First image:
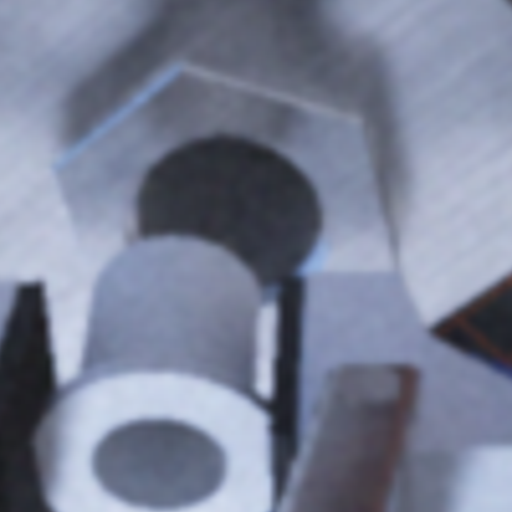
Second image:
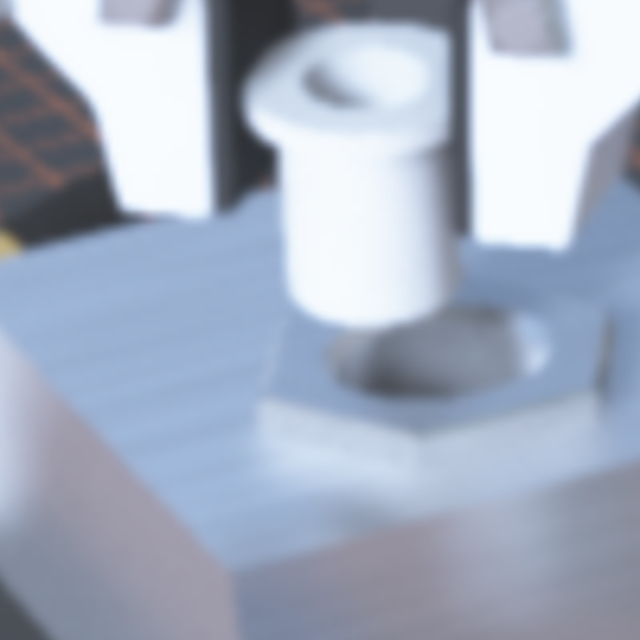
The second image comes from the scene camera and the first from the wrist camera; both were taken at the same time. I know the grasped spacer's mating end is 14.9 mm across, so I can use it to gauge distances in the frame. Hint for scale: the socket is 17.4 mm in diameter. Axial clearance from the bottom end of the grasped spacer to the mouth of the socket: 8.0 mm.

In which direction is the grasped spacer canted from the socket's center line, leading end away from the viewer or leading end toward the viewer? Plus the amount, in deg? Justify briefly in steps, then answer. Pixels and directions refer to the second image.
If it were straight, the grasped spacer would be seen about 66° from end-on
It's seen about 60° from end-on
Its tail end leans 66 - 60 = 6° toward the viewer, so its leading end points away from the viewer
Final answer: Away, 6°
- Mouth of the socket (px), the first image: (227, 224)
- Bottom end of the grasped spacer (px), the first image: (176, 301)
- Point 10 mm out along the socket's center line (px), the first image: (214, 289)
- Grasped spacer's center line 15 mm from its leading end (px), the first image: (163, 425)
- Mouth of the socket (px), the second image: (436, 351)
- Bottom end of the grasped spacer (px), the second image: (376, 279)
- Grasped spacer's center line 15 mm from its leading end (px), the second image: (367, 124)
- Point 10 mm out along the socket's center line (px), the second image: (426, 245)
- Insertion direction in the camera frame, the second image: [0.08, 0.88, 0.46]
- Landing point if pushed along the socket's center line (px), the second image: (384, 363)
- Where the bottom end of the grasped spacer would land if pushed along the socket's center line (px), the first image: (188, 249)
